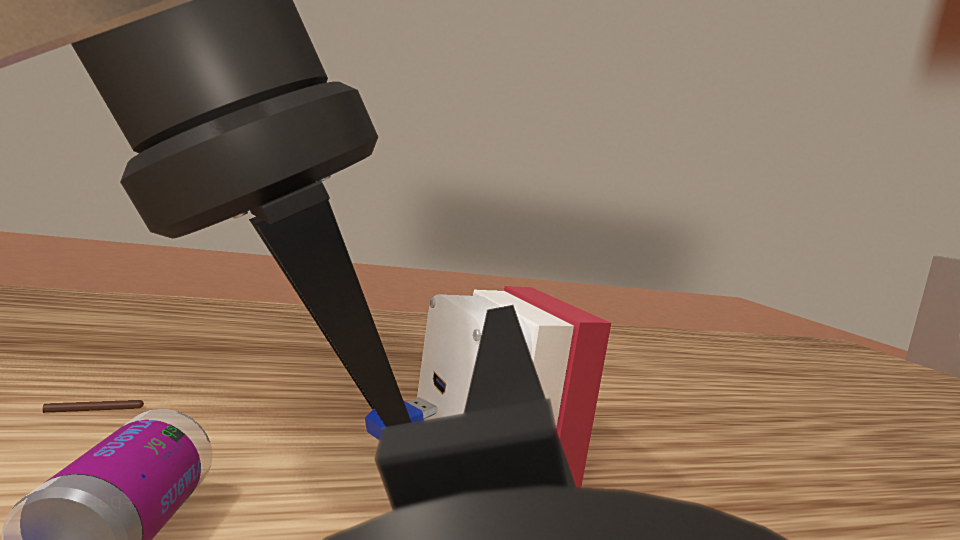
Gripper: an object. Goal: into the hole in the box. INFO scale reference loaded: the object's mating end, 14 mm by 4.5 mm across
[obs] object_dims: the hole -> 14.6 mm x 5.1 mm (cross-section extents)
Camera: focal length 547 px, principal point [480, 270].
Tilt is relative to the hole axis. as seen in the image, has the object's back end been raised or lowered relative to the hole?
it's been lowered.
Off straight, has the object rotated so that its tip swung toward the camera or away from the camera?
Away from the camera
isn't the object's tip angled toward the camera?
no
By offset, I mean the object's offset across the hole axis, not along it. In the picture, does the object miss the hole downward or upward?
It misses downward in the picture.
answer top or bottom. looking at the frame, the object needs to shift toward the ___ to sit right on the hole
top
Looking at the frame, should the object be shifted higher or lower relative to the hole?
Higher
